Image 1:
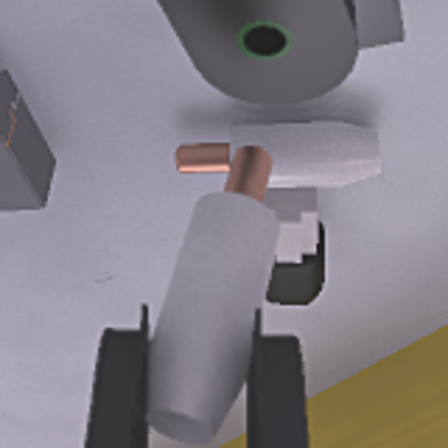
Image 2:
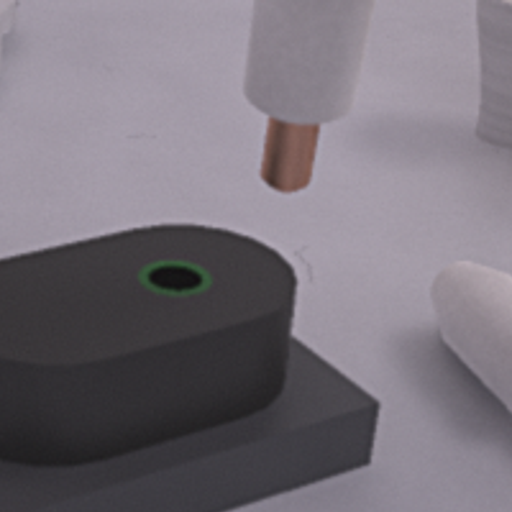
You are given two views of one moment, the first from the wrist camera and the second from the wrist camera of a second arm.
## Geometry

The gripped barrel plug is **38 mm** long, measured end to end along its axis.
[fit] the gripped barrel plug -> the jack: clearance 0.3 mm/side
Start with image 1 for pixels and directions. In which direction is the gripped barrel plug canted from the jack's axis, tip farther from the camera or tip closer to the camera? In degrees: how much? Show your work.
If it were straight, the gripped barrel plug would be seen about 53° from end-on
It's seen about 53° from end-on
Its back end leans 53 - 53 = 0°
Final answer: 0 degrees
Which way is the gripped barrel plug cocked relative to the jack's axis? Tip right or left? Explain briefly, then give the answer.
Tip at (255, 154)
30 mm back along its center line: (198, 358)
If it were straight, that would be at (248, 368)
The difference has a component of 49.9 px left
At about 8.72 px/mm, that's 49.9 / 8.72 = 5.7 mm
Its back end leans asin(5.7 / 30) = 11° that way, so its tip points right
Final answer: right
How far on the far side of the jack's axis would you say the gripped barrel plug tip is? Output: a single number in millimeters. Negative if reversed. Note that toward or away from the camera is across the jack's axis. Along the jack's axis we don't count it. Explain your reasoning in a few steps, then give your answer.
Image 1: tip at (255, 154), jack at (264, 40)
Image 2: tip at (284, 182), jack at (175, 278)
Let g be the gap along the axis, d the offset away from image 1's camera, and s the offset to the right in image 1
s ≈ -0.9 mm
In image 1 it looks 15.8 mm out along the axis: 0.72 g + 0.69 d = 15.8
In image 2 it looks 11.0 mm across the axis (right is positive): 0.97 d - 0.26 s = 11.0
Solving: g = 11.3 mm, d = 11.1 mm
Final answer: 11.1
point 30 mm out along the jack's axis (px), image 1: (260, 228)
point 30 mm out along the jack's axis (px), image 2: (193, 3)
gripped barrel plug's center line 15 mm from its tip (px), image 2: (305, 56)
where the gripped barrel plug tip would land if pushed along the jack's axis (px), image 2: (274, 277)
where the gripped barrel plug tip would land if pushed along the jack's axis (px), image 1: (256, 92)
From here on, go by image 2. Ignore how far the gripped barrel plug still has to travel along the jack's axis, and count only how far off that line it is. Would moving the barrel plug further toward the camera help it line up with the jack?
Yes
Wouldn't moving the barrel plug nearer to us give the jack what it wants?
Yes
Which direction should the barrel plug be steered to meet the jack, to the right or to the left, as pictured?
It should be steered to the left.
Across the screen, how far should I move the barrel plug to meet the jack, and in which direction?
10.9 mm to the left
